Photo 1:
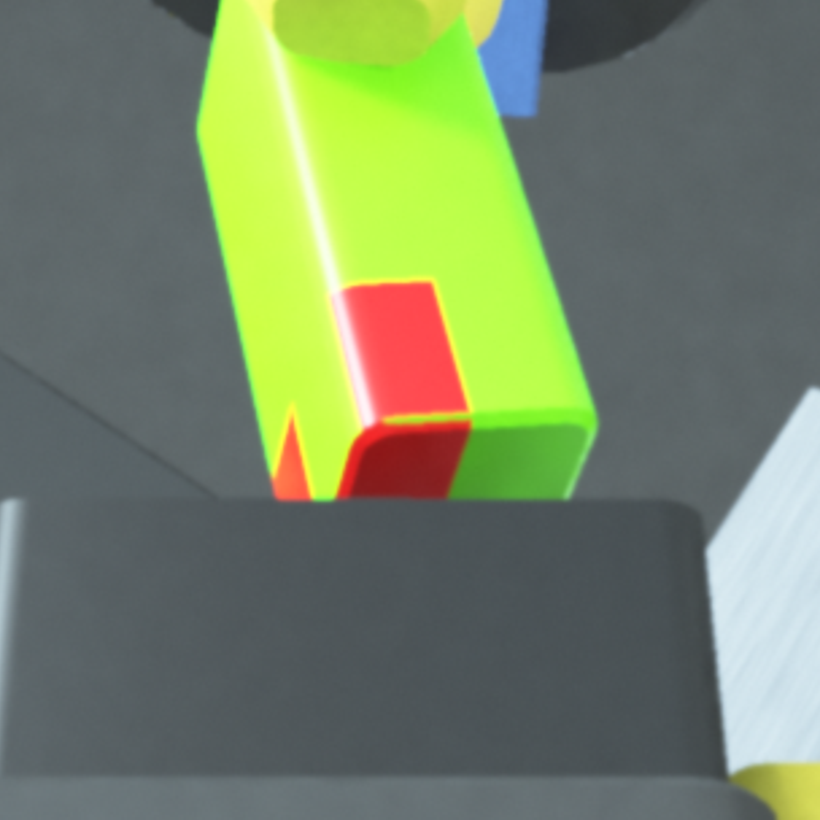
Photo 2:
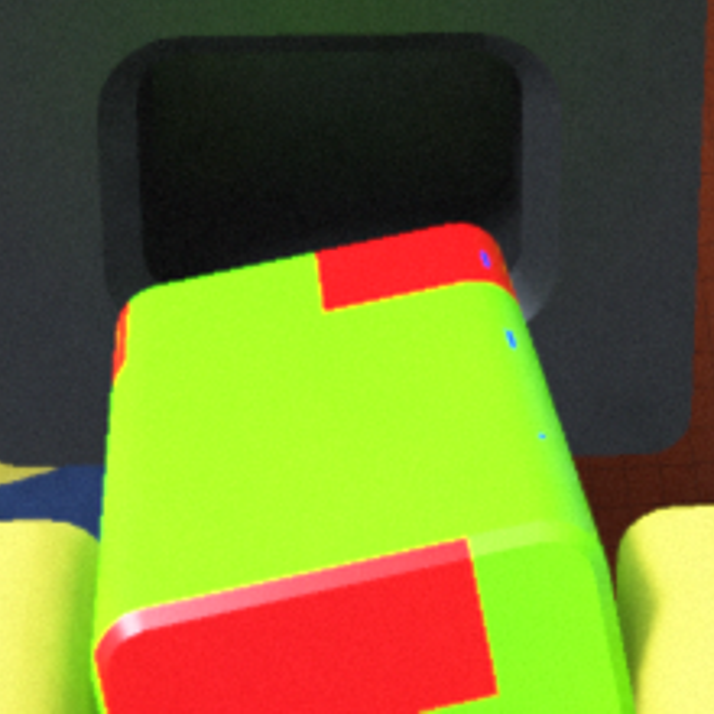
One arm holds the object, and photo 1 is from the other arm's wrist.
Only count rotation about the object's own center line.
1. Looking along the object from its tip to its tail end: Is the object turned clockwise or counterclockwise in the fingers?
clockwise
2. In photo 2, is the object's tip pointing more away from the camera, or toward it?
away
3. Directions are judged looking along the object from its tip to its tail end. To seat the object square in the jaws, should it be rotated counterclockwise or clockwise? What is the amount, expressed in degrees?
counterclockwise, 11°
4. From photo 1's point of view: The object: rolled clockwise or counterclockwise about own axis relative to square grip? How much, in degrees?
clockwise, 11°
